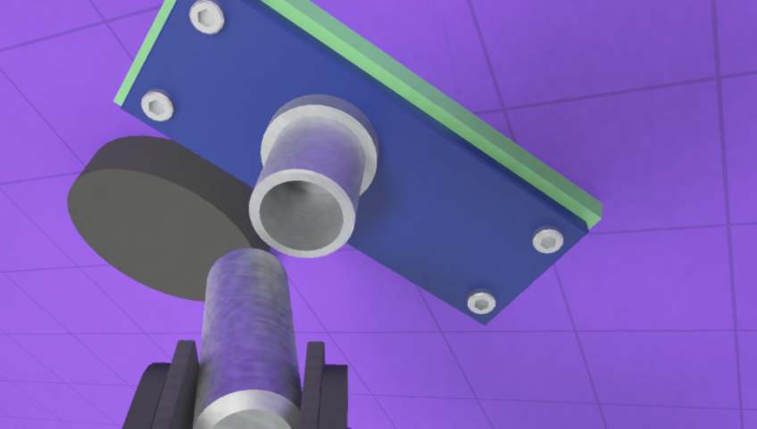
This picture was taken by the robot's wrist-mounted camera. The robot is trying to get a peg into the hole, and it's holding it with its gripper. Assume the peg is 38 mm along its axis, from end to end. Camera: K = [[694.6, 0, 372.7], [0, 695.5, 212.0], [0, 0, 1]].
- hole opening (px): [301, 216]
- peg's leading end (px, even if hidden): [247, 279]
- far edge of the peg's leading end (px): [240, 305]
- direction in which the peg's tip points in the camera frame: [-0.17, -0.39, 0.91]
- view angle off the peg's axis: 28.4°
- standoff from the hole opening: 2.3 mm
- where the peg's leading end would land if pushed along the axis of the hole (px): [251, 270]
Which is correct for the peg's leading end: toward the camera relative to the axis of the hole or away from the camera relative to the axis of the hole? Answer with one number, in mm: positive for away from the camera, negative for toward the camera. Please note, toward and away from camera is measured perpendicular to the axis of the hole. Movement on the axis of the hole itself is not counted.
13.3
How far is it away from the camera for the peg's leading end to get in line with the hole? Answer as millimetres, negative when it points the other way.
-13.3
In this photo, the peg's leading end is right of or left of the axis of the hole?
left
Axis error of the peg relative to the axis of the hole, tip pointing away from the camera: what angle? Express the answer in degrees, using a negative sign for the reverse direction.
14.7
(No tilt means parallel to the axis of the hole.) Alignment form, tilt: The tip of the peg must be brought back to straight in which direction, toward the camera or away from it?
The tip must be brought back 14.7° toward the camera.
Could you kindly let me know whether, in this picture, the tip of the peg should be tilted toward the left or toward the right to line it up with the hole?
The tip should be tilted toward the right.
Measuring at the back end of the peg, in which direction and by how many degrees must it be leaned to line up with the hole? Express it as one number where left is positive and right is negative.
+10.1°
